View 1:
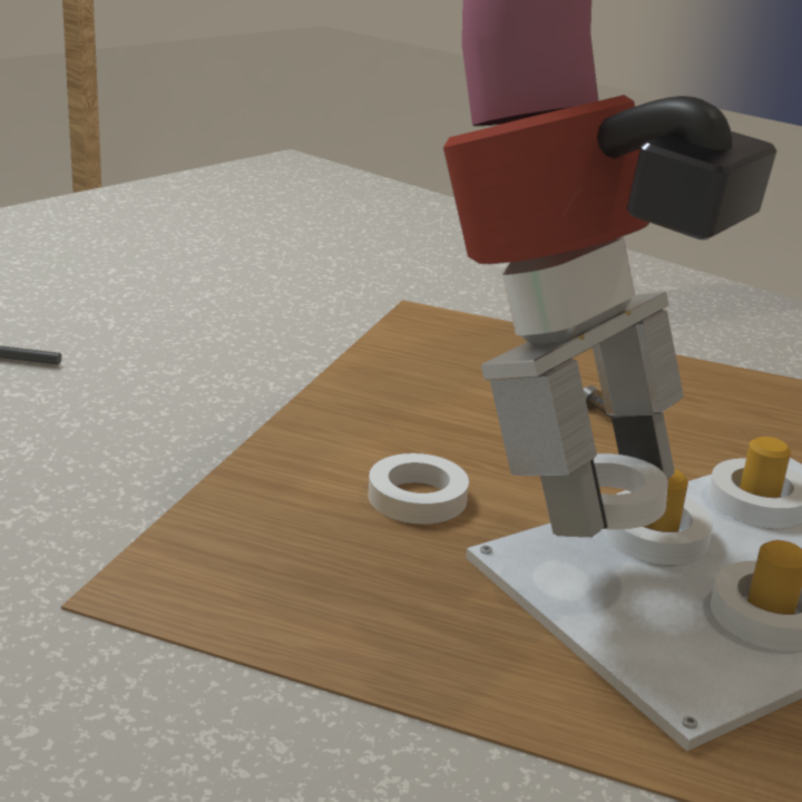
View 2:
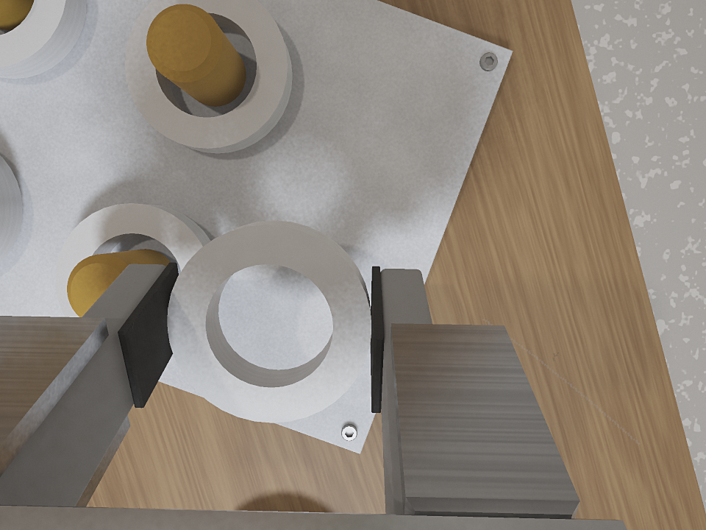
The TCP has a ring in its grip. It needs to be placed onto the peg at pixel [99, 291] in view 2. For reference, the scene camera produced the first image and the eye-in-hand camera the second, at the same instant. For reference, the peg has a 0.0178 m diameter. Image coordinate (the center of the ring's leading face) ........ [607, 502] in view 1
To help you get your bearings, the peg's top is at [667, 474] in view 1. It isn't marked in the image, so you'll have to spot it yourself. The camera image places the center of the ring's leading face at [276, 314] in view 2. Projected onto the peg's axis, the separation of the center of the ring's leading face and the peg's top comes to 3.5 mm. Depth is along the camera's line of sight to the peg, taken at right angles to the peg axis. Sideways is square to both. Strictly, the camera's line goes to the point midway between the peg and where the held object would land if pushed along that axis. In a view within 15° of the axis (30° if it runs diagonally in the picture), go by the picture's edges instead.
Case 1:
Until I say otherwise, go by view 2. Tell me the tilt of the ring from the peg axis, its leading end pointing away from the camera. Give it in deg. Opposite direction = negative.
-2.3

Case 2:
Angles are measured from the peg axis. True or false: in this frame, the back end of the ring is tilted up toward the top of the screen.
False

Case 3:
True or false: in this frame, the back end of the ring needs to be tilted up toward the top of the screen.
True

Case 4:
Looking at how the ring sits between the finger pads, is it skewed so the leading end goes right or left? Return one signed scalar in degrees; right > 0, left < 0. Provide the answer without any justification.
-0.1

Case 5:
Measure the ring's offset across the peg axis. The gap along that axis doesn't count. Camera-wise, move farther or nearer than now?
Farther

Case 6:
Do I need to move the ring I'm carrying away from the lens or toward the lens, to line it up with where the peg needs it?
I need to move it away from the lens.

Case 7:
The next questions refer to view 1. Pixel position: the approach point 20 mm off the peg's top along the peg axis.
[675, 431]

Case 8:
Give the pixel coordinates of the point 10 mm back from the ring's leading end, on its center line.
[609, 479]

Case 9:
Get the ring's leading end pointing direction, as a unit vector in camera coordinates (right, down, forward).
[0.01, 0.92, 0.38]

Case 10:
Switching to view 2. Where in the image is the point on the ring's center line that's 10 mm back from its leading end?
[269, 326]

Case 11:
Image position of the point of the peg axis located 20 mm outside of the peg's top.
[50, 304]

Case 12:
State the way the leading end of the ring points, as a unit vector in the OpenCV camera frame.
[0.01, -0.18, 0.98]

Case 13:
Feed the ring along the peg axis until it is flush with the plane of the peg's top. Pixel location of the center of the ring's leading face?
[279, 311]

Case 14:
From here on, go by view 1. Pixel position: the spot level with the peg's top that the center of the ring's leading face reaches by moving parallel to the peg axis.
[606, 510]

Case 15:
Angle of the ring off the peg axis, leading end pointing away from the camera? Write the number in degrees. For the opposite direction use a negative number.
-2.1

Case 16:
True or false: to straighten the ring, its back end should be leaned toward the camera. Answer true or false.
true
